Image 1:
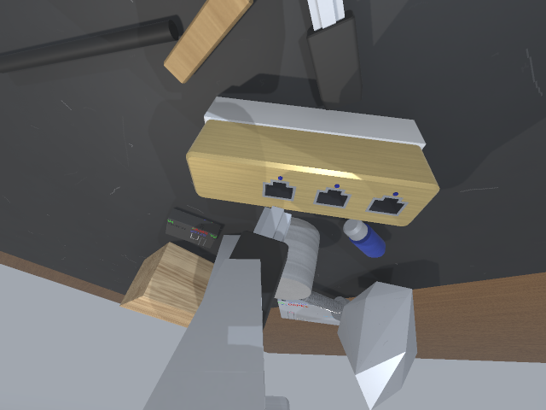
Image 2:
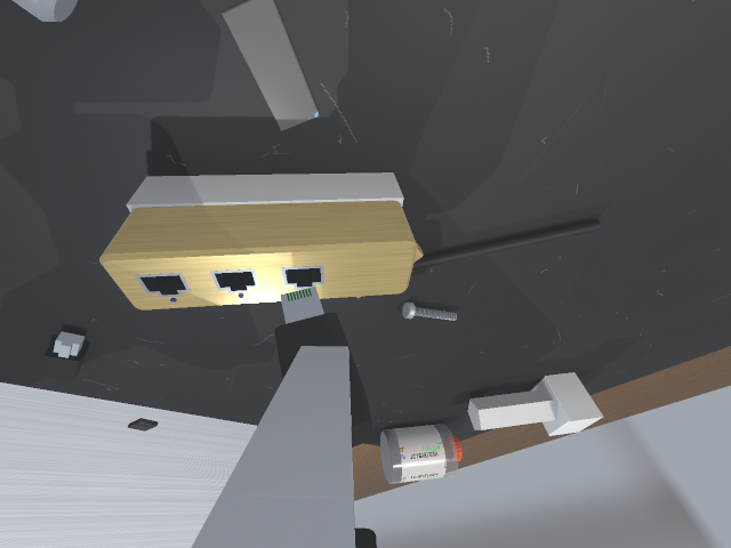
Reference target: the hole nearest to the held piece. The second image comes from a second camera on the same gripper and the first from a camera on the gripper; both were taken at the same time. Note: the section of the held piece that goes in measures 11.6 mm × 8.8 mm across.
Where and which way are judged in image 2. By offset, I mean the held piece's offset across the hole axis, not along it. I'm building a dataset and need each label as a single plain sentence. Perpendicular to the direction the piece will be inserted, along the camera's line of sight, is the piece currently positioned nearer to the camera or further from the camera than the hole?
It is positioned nearer to the camera.

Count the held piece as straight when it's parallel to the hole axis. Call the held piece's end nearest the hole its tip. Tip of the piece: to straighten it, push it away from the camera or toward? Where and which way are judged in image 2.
Toward

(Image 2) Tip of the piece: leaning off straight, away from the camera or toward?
Away

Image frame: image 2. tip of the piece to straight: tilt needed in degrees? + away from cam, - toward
-4°

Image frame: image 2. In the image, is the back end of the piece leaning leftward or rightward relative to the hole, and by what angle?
Rightward, 11°

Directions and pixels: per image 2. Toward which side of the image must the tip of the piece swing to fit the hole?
Right

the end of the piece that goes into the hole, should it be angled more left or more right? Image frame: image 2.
right

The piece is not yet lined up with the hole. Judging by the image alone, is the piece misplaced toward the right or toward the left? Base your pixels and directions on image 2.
Toward the left
